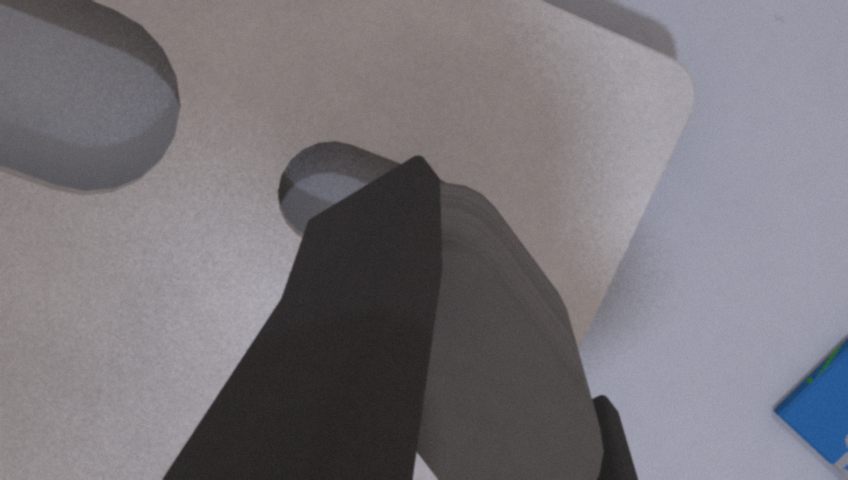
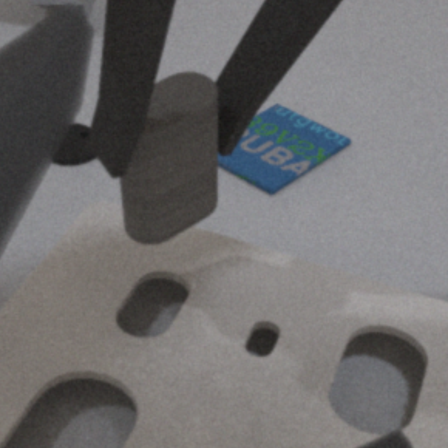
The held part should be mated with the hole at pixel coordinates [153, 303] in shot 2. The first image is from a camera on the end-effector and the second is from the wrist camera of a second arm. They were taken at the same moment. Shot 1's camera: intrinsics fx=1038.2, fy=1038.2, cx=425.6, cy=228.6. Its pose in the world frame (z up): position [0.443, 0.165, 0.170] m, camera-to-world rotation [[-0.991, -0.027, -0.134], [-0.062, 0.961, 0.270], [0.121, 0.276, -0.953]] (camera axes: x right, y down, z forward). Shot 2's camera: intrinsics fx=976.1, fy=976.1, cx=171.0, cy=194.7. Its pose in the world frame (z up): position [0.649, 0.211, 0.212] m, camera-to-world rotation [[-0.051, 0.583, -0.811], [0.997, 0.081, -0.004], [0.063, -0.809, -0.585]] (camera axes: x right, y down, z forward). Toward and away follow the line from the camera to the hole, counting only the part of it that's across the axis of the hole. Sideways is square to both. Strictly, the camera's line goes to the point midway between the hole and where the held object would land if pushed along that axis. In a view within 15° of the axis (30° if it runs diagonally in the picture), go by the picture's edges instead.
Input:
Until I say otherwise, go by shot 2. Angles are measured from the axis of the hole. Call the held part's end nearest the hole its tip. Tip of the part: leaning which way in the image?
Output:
Right
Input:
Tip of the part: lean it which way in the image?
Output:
Left
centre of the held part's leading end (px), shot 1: (478, 284)
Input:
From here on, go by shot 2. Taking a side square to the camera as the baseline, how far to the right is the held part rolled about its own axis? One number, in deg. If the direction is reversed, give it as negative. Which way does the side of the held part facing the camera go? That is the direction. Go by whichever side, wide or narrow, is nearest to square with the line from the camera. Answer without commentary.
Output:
35
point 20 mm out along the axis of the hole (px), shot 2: (156, 251)
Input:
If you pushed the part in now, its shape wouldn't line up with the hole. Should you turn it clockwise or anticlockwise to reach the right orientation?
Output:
Turn it anticlockwise.
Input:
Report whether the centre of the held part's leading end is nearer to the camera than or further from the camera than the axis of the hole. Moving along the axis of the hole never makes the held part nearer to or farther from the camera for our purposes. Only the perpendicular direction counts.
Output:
further
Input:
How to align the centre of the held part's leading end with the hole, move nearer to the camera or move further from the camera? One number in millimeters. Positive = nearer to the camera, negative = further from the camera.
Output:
12.4
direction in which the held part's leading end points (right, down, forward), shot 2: [0.03, 0.69, 0.72]
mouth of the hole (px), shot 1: (375, 210)
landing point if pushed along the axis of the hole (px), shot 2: (166, 277)
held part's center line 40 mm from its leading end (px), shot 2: (166, 112)
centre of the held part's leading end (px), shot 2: (171, 213)
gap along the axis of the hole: 25.2 mm
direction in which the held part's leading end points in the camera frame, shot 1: [0.06, -0.19, 0.98]
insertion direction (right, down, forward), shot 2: [-0.06, 0.81, 0.59]
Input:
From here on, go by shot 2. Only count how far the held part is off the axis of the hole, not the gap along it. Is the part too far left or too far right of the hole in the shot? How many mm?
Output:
Right, 3.4 mm
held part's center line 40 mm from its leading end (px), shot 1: (474, 380)
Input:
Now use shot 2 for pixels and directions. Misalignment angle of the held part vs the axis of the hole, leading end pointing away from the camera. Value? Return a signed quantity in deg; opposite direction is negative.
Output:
11
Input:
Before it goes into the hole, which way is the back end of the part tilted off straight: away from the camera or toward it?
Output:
The back end is tilted 11° toward the camera.
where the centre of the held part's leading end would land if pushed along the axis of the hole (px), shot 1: (451, 232)
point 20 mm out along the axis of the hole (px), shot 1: (386, 248)
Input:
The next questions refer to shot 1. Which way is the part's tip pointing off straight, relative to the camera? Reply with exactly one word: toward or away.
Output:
away
